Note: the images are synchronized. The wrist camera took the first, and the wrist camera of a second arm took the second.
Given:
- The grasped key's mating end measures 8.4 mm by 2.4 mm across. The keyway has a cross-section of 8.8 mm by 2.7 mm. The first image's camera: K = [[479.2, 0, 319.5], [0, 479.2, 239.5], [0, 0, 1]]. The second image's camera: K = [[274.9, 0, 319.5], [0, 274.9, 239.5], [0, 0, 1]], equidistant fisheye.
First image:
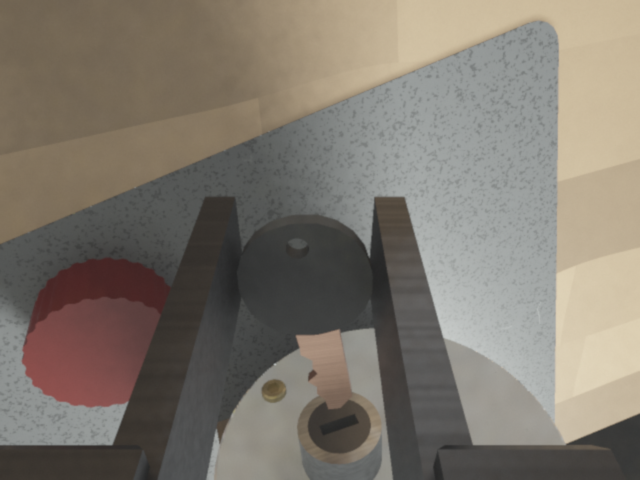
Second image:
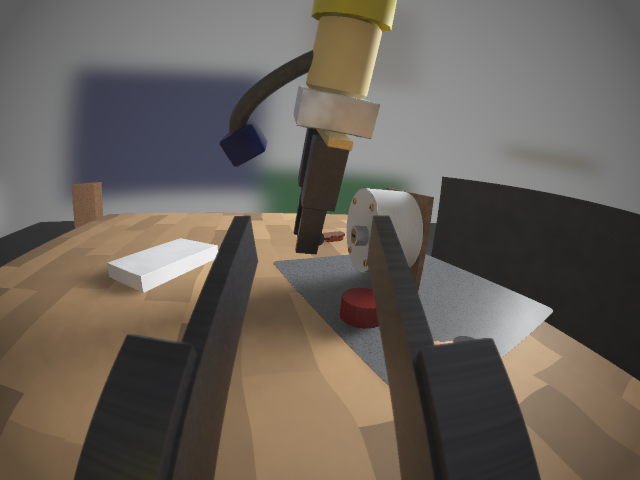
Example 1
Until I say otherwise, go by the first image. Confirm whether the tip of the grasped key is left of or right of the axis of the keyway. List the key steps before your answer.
Tip at (334, 404), keyway at (339, 424)
Gap along the axis ≈ 9.7 mm
Pushed straight in, it lands at (337, 432)
Its miss has a component of 2.8 px left
Scale that way ≈ 4.42 px/mm
Offset = 2.8 / 4.42 = 0.6 mm
Answer: left

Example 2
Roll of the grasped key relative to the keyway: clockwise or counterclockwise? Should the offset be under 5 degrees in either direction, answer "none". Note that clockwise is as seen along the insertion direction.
clockwise

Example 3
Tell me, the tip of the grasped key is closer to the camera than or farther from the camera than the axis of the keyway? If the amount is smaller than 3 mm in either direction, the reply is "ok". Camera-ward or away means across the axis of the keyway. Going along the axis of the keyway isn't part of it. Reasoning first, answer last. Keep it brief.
The first image: tip at (334, 404), keyway at (339, 424)
The second image: tip at (344, 234), keyway at (353, 235)
Let g be the gap along the axis, d the offset away from the first image's camera, and s the offset to the right in the first image
s ≈ -0.6 mm
In the first image it looks 4.1 mm out along the axis: 0.59 g + 0.81 d = 4.1
In the second image it looks 8.5 mm out along the axis: 0.93 g + 0.18 d + 0.32 s = 8.5
Solving: g = 9.7 mm, d = -2.0 mm
Answer: ok

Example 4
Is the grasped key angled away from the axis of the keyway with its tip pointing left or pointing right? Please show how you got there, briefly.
Tip at (334, 404)
30 mm back along its center line: (308, 290)
If it were straight, that would be at (324, 295)
The difference has a component of 15.5 px left
At about 5.51 px/mm, that's 15.5 / 5.51 = 2.8 mm
Its tail end leans asin(2.8 / 30) = 5° that way, so its tip points right
Answer: right

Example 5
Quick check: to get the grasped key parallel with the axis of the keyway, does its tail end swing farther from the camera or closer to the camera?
closer

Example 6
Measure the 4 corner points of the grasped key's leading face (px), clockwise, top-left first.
(328, 400), (340, 399), (340, 407), (328, 409)

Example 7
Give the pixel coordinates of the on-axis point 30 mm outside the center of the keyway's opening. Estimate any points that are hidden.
(330, 327)

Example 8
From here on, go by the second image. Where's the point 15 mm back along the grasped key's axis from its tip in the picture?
(329, 235)

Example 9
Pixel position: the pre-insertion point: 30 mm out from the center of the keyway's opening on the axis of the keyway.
(323, 235)

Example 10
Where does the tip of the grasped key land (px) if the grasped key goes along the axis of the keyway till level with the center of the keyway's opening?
(354, 234)
